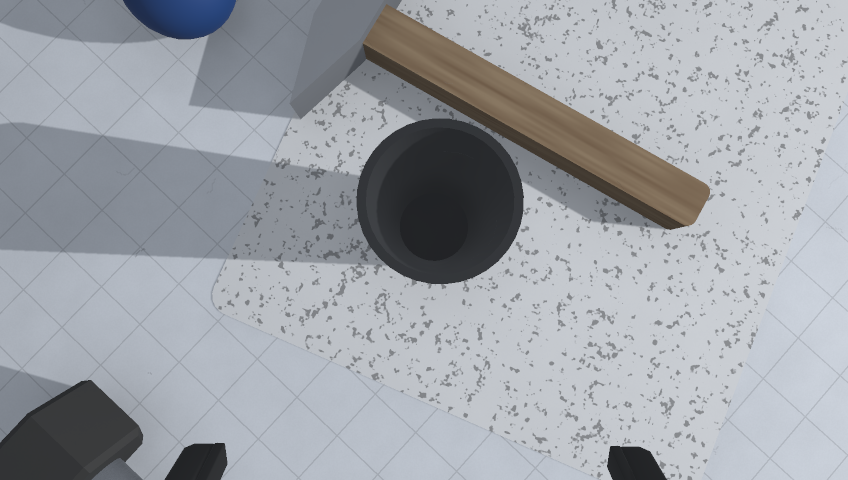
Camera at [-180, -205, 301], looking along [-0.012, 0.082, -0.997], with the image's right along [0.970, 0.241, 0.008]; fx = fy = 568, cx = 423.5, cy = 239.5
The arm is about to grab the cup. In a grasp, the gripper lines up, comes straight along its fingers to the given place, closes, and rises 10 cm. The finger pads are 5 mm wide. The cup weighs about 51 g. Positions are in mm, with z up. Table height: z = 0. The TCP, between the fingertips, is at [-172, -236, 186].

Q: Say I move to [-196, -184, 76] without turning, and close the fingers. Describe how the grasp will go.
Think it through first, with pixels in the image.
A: Open fingertips: [297, 225] and [485, 227]
Their height above the table: 76 mm
Way in: a finger hits the cup at [495, 251].
Answer: A finger hits the cup on the way in.

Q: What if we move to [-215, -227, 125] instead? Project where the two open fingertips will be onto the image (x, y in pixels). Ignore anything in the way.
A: [167, 329] and [412, 331]

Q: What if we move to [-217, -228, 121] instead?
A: [166, 329] and [405, 331]

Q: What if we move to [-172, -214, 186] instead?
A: [257, 339] and [631, 343]

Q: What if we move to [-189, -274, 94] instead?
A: [241, 472] and [452, 473]

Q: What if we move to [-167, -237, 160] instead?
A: [283, 429] and [592, 431]

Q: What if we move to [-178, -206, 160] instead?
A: [274, 293] and [577, 296]

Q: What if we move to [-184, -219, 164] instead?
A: [231, 338] and [545, 341]
